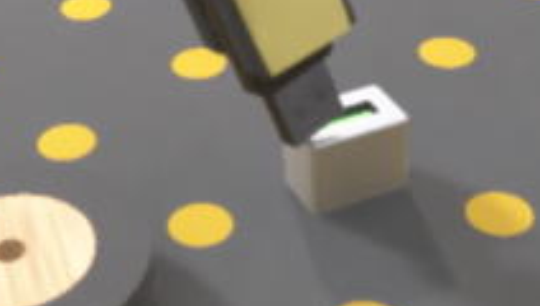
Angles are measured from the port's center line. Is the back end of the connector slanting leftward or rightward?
It slants leftward.
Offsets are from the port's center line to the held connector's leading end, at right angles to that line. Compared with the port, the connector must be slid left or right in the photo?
Right
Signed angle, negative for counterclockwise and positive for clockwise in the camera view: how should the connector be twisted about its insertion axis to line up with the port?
11°
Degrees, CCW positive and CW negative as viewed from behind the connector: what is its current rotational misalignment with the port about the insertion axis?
11°
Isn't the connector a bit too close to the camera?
Yes
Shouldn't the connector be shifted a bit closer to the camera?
No
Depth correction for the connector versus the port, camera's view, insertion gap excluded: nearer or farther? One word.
farther
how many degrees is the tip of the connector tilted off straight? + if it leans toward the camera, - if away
+7°
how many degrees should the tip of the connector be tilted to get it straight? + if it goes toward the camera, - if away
-7°
